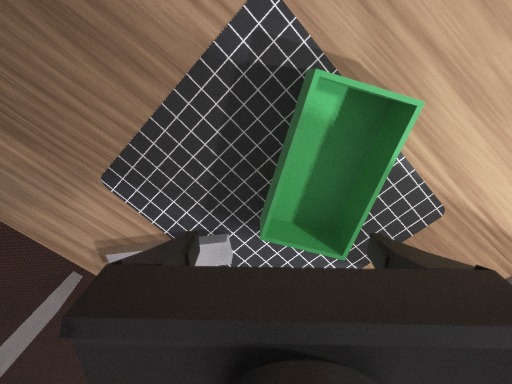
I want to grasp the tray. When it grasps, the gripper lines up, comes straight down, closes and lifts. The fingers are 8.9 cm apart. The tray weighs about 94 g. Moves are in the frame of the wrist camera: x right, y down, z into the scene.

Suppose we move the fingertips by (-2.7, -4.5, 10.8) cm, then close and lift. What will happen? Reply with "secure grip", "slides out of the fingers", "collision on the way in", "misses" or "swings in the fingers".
secure grip

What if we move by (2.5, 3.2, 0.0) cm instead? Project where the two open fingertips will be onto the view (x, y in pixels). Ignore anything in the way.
(246, 300) and (415, 303)

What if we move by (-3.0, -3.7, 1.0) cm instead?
(150, 172) and (307, 173)

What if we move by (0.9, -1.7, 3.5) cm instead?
(223, 206) and (358, 207)

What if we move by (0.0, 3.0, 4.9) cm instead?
(213, 270) and (338, 272)

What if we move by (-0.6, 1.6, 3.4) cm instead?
(201, 256) and (337, 258)

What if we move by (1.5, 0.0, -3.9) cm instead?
(217, 259) and (450, 262)

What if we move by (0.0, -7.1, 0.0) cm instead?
(199, 109) and (367, 108)

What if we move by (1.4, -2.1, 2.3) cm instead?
(229, 200) and (374, 201)
